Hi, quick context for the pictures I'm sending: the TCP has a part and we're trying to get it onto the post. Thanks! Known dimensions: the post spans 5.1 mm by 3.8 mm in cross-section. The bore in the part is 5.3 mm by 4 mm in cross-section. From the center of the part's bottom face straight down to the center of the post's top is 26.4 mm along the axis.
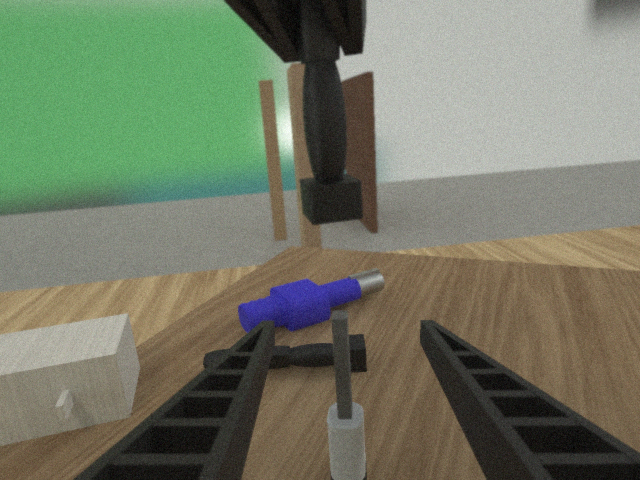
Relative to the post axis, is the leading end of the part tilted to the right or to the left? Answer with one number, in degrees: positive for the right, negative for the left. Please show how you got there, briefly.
Leading end at (331, 216)
30 mm back along its center line: (321, 75)
If it were straight, that would be at (323, 74)
The difference has a component of 2.3 px to the left
At about 4.84 px/mm, that's 2.3 / 4.84 = 0.5 mm
Its back end leans asin(0.5 / 30) = 1° that way, so its leading end points to the right
=> 1
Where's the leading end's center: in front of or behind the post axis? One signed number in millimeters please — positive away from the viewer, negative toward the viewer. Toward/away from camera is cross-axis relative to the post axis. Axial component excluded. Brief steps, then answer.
Leading end at (331, 216), post at (339, 314)
Gap along the axis ≈ 26.4 mm
Pushed straight on, it lands at (338, 321)
Its miss has a component of 6.0 px toward the viewer
Scale that way ≈ 1.84 px/mm
Offset = 6.0 / 1.84 = 3.3 mm
=> -3.3
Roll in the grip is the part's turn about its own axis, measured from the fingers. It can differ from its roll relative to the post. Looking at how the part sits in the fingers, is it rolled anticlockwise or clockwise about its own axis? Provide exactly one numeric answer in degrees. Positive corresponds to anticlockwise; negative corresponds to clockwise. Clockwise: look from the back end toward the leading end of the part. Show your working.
Across its leading end, its midline runs from (306, 219) to (356, 212)
Square in the fingers, that would run from (307, 216) to (356, 216)
So it's rolled about 30° anticlockwise
=> 30
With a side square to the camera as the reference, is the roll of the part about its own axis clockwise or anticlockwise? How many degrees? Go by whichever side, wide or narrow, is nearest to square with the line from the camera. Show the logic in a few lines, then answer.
Across its leading end, its midline runs from (306, 219) to (356, 212)
Square to the camera, that would run from (306, 218) to (357, 214)
So it's rolled about 12° anticlockwise
=> anticlockwise, 12 deg
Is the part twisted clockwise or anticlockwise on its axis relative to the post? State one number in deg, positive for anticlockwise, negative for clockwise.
19
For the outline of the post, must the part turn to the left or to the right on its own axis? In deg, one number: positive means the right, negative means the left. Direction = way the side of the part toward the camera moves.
-19
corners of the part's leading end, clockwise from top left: (302, 213), (348, 207), (364, 219), (312, 225)
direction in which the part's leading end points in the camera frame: [0.08, 0.95, 0.30]
